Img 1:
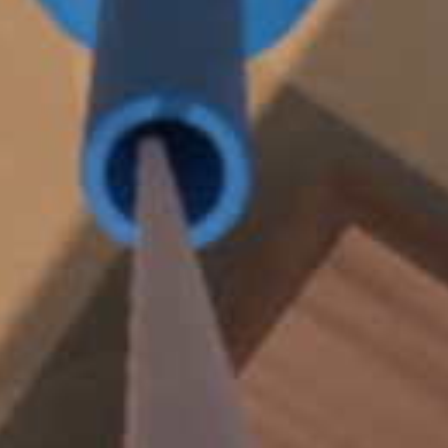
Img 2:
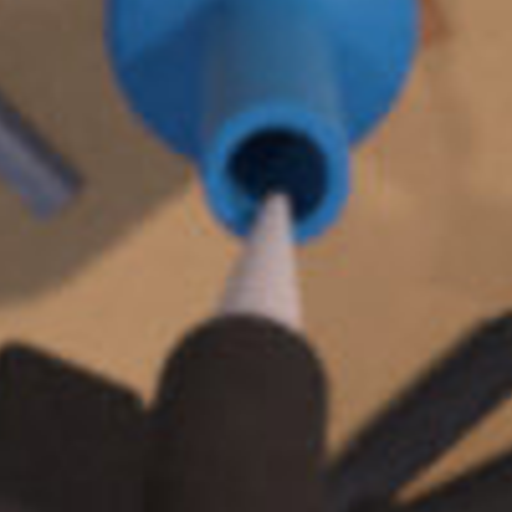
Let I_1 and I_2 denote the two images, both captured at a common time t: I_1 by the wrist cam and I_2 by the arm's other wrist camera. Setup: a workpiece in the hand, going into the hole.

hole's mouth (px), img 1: (164, 176)
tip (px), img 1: (151, 149)
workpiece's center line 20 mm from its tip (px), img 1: (167, 279)
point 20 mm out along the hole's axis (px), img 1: (159, 308)
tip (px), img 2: (276, 205)
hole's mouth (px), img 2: (276, 177)
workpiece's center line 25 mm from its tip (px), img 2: (262, 286)
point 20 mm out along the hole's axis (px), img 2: (283, 247)
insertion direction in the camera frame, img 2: [-0.04, -0.35, 0.94]
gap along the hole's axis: 0.2 mm
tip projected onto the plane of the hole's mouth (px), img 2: (276, 204)
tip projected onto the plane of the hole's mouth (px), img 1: (151, 148)

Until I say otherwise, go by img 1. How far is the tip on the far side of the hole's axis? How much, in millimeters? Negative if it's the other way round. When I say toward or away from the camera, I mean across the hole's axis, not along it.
-1.9

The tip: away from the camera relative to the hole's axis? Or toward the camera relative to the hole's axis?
toward

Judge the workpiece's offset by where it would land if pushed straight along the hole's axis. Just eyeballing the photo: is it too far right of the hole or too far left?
It's too far left.
